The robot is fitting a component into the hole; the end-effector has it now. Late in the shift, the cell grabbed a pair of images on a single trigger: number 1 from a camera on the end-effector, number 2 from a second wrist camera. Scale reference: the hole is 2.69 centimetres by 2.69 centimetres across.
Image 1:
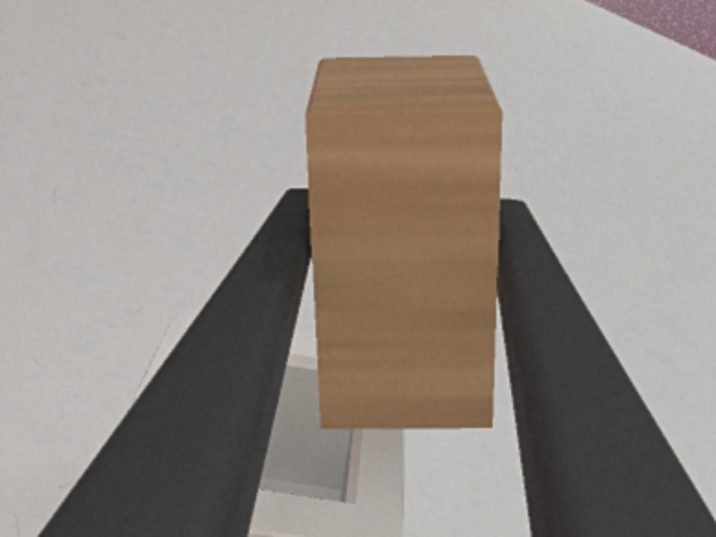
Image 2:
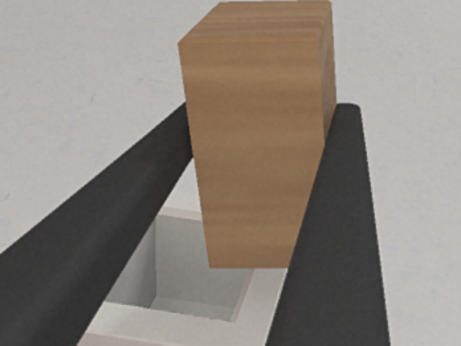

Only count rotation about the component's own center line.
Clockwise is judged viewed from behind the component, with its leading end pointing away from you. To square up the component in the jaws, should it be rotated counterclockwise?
no

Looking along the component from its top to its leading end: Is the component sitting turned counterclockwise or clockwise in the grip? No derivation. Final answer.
counterclockwise

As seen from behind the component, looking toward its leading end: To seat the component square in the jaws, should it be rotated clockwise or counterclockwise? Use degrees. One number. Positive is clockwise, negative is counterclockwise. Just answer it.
3
